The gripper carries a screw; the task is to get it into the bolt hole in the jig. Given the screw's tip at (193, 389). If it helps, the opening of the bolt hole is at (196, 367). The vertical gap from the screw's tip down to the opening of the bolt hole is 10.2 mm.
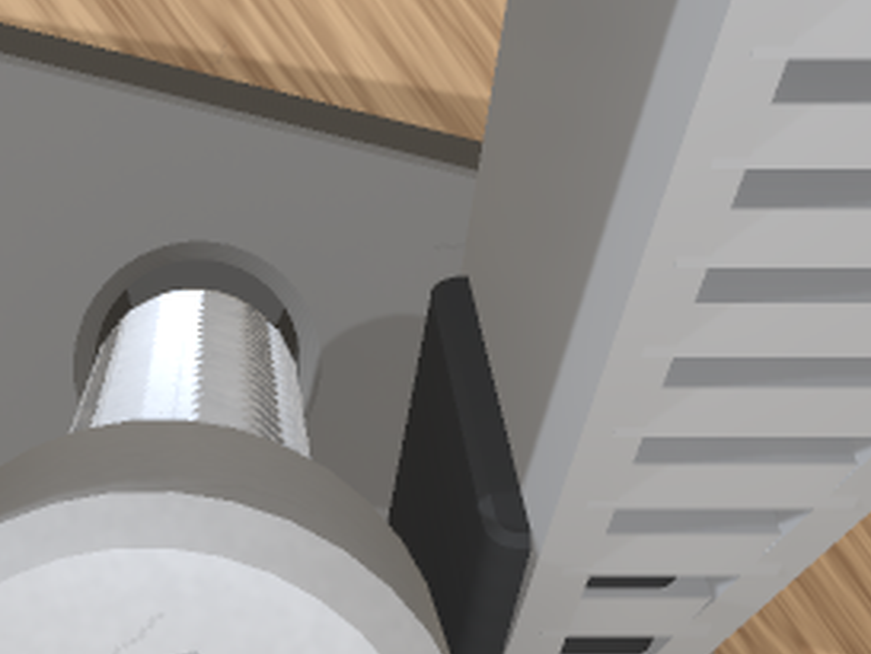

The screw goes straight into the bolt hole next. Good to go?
Yes. It's lined up and straight, so push it straight in.
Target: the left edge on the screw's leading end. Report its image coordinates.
(99, 387)
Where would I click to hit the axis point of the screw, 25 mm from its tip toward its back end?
(186, 448)
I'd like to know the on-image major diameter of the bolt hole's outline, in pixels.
209
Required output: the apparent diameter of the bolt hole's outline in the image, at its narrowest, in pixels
205
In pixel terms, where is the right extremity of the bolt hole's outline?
(300, 369)
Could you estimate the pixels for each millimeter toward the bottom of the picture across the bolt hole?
9.9
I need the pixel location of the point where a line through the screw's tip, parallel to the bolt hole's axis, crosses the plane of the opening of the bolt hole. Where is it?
(196, 369)
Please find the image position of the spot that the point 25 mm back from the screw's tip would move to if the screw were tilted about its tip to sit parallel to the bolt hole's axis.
(185, 447)
